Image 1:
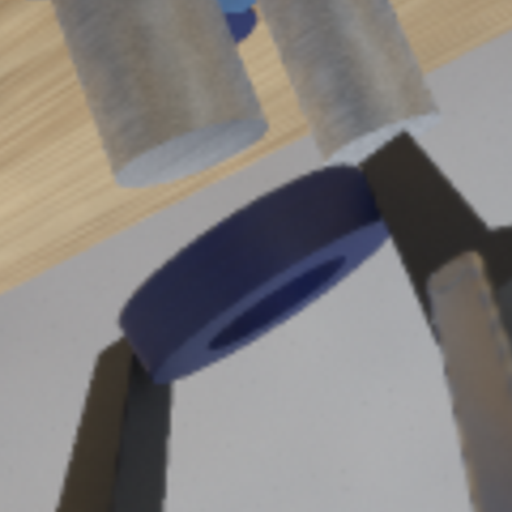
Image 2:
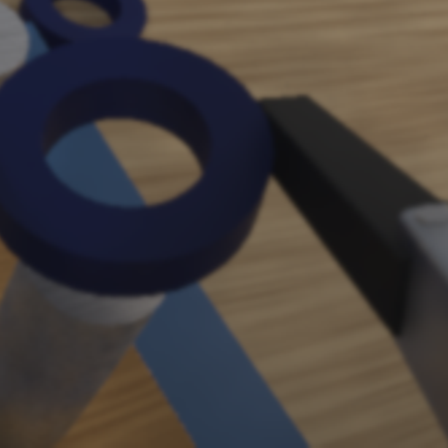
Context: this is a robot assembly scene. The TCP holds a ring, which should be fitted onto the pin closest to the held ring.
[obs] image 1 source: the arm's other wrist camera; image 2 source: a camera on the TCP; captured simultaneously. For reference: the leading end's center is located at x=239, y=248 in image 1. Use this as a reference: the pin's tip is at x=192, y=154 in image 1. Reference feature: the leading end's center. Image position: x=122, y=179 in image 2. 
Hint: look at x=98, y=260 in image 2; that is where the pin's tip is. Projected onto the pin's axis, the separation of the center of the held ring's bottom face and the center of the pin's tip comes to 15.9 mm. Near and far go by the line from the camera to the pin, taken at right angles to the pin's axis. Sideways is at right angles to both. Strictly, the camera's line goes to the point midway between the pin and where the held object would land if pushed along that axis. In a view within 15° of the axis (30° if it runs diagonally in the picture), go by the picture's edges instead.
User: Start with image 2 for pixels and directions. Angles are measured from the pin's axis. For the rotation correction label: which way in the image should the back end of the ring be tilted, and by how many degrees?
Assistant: Right, 11°

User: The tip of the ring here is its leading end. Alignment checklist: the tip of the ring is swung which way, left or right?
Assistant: right

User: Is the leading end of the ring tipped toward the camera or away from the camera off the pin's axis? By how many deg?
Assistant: Away, 6°

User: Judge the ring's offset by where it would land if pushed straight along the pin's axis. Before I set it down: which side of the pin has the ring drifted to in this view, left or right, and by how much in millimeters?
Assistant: Left, 2.8 millimeters

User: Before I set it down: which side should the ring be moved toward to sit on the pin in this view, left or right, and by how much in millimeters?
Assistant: Right, 2.8 millimeters

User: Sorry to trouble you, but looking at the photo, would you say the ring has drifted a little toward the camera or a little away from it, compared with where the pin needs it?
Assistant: away

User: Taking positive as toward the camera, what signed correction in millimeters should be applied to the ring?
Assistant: +5.5 mm
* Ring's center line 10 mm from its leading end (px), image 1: x=273, y=300
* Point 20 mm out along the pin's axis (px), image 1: x=237, y=271
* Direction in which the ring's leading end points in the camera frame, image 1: [-0.54, -0.81, 0.25]
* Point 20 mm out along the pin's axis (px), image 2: x=133, y=194
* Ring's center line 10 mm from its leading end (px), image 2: x=126, y=141
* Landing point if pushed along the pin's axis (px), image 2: x=95, y=232
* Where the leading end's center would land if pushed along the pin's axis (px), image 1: x=205, y=159
